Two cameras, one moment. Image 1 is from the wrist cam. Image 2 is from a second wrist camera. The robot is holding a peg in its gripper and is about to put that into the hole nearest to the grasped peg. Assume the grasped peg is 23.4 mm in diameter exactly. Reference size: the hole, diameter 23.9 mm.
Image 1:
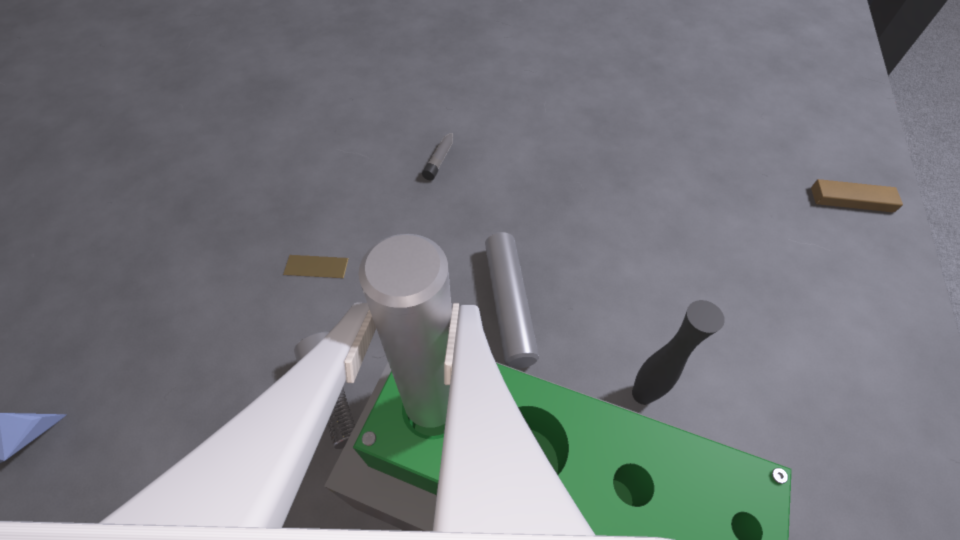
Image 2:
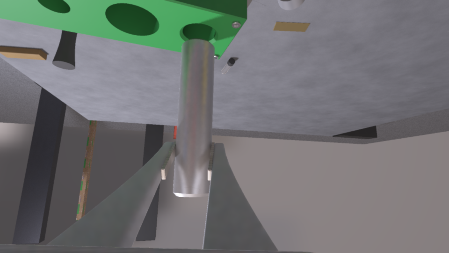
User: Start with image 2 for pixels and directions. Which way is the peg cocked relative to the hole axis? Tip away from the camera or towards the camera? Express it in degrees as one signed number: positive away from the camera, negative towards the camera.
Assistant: -0.9

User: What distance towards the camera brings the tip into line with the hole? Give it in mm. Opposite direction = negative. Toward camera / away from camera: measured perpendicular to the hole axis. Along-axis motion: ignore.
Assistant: 0

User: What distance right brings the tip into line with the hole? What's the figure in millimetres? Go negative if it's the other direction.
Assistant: 0

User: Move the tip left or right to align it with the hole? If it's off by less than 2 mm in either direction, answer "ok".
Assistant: ok

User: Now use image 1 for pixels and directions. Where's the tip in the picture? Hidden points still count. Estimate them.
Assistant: (431, 401)

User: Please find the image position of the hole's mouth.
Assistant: (433, 407)

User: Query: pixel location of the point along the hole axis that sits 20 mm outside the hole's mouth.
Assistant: (429, 391)

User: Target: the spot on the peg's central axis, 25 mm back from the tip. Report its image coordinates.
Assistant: (427, 379)

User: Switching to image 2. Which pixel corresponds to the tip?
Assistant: (198, 45)

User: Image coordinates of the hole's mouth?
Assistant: (199, 35)

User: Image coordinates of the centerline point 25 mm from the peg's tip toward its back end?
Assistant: (197, 78)

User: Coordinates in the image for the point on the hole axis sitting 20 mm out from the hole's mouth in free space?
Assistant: (197, 60)

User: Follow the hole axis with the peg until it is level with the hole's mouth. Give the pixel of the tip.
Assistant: (199, 35)

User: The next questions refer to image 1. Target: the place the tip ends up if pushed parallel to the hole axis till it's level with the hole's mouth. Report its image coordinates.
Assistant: (433, 407)
